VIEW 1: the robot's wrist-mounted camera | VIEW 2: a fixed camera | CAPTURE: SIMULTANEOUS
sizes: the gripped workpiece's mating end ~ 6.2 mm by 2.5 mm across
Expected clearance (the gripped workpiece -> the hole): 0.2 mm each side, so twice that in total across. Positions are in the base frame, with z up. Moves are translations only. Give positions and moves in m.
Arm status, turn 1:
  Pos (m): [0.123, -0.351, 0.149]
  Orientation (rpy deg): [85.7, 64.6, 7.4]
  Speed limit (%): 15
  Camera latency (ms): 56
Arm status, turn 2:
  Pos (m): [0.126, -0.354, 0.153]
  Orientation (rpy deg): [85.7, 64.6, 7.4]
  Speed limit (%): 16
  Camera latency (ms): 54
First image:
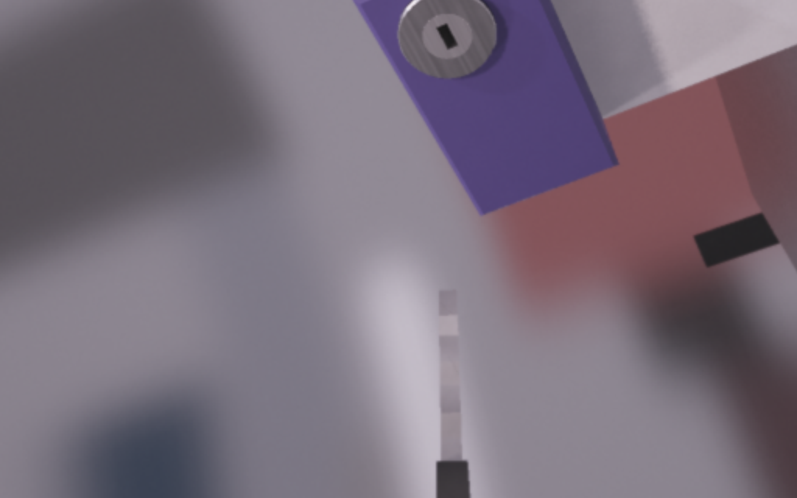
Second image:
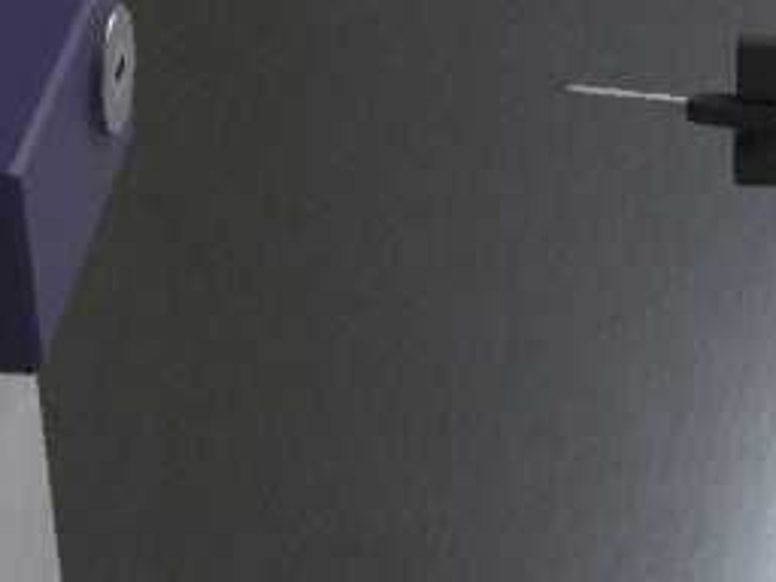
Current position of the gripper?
[0.126, -0.354, 0.153]
